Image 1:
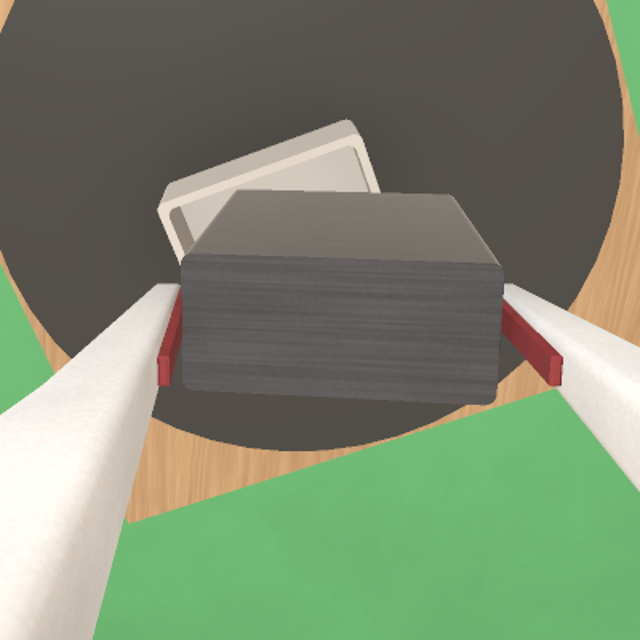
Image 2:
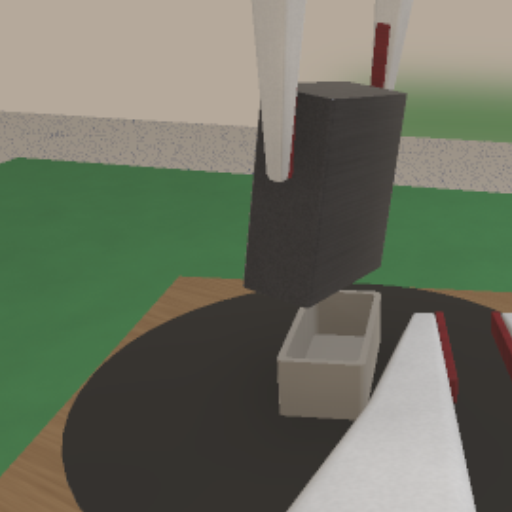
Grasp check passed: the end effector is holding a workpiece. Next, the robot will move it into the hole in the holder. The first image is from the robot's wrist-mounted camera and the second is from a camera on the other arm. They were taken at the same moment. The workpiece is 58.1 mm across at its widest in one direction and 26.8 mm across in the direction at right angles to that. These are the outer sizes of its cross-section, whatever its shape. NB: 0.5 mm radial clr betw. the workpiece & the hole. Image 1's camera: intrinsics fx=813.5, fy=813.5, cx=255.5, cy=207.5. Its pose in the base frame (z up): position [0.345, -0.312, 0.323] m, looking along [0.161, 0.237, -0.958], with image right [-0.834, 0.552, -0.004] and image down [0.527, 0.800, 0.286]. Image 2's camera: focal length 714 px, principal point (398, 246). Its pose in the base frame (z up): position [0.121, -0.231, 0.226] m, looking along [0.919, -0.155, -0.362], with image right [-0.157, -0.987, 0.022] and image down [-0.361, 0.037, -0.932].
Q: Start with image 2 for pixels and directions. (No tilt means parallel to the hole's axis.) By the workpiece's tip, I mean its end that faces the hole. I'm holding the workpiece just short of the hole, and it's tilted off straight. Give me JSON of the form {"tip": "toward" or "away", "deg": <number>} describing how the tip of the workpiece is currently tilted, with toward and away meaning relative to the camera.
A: {"tip": "toward", "deg": 3}
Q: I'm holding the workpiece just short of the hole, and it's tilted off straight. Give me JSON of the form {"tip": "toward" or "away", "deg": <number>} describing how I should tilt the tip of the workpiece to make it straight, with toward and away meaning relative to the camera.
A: {"tip": "away", "deg": 3}
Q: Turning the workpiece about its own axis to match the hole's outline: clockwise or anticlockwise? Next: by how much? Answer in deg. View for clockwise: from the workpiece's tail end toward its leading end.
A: Anticlockwise, 20 degrees
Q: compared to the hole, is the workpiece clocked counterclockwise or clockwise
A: clockwise
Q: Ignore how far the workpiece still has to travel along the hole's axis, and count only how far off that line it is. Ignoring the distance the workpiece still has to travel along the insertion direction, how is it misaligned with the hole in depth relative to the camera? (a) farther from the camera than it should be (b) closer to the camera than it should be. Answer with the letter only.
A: b
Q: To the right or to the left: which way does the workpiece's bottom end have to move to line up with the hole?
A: Right
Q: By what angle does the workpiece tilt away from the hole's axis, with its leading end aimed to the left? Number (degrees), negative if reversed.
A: +8
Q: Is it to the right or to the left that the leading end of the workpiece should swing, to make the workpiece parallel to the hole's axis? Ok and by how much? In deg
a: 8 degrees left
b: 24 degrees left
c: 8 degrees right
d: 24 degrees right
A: c
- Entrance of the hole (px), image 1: (275, 219)
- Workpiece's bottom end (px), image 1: (341, 241)
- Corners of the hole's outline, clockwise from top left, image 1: (166, 210), (354, 143), (383, 228), (200, 291)
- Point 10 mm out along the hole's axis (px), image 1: (275, 229)
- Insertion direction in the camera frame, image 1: [0.00, -0.29, 0.96]
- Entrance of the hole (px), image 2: (333, 322)
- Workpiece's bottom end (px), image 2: (317, 275)
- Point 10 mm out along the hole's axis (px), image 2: (333, 300)
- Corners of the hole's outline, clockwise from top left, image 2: (313, 290), (374, 294), (358, 361), (284, 357)
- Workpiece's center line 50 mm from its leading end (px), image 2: (333, 143)
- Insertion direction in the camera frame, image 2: [-0.02, 0.93, 0.36]
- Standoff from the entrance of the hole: 28 mm
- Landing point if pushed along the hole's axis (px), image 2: (318, 342)
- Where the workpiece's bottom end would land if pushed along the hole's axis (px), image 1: (332, 210)
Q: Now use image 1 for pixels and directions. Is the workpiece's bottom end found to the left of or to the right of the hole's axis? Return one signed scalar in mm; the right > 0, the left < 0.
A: +17
